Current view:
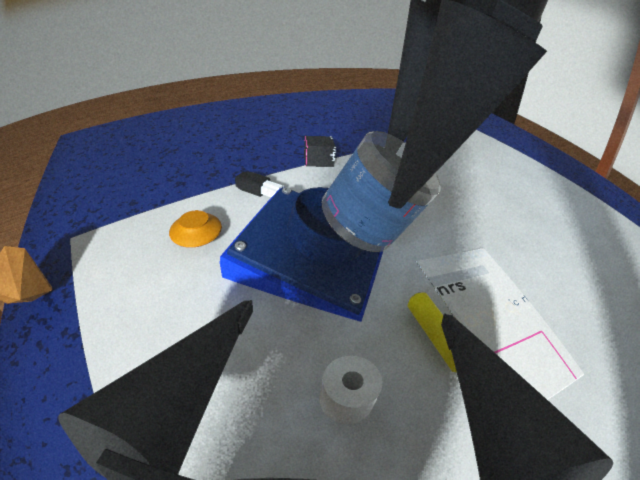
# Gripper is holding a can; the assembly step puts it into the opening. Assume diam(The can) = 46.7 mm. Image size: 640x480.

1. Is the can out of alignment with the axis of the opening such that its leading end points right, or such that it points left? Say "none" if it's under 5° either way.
left
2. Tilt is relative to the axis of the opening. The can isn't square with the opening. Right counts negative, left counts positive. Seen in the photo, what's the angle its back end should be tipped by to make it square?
13.0°
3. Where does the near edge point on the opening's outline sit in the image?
(323, 235)
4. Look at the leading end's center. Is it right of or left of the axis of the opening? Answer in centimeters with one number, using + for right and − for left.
1.41
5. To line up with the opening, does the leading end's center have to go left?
yes
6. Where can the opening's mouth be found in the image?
(334, 212)
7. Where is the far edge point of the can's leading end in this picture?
(362, 203)
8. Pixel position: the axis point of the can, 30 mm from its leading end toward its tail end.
(386, 183)
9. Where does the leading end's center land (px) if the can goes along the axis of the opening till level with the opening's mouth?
(350, 235)
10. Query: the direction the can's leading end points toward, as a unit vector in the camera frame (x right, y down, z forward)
[-0.48, 0.63, 0.62]
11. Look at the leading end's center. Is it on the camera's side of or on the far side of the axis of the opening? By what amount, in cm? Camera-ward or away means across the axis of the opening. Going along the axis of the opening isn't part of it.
camera's side, 1.56 cm
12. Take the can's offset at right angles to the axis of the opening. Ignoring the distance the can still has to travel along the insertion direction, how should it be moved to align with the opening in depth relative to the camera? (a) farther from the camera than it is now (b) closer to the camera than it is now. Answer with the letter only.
a
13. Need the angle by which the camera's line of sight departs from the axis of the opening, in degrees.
54.4°
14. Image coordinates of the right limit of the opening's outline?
(371, 227)
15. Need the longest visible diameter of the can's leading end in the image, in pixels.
75 px
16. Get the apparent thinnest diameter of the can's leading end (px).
40 px
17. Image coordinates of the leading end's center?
(356, 221)
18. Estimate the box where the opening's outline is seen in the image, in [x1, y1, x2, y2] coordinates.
[295, 188, 371, 240]
